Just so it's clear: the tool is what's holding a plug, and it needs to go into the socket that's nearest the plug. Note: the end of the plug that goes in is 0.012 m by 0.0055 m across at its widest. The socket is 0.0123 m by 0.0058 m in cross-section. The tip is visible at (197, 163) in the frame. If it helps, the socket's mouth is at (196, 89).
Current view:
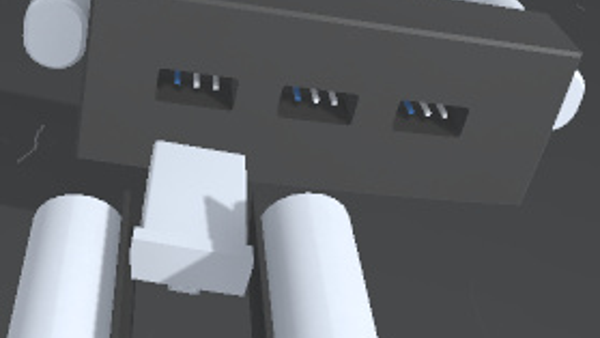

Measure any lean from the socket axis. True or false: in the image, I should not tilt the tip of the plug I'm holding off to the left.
False
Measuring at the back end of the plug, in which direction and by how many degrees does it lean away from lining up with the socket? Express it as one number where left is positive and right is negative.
+2°
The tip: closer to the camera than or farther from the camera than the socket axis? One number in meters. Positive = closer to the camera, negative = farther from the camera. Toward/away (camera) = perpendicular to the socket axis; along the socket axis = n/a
0.000
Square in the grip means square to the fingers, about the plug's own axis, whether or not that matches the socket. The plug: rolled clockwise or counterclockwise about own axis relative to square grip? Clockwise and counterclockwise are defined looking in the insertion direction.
Clockwise
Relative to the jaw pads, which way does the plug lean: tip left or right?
Right
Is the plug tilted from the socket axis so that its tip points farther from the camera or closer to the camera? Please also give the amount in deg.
0 degrees
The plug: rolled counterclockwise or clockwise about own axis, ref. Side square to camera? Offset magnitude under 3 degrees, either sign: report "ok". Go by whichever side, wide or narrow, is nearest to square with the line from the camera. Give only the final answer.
Clockwise
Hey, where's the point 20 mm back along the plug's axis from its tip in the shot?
(189, 266)
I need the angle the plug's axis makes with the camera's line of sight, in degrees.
35 degrees
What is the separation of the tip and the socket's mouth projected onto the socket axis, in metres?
0.019 m
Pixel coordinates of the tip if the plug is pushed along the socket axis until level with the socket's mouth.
(197, 89)
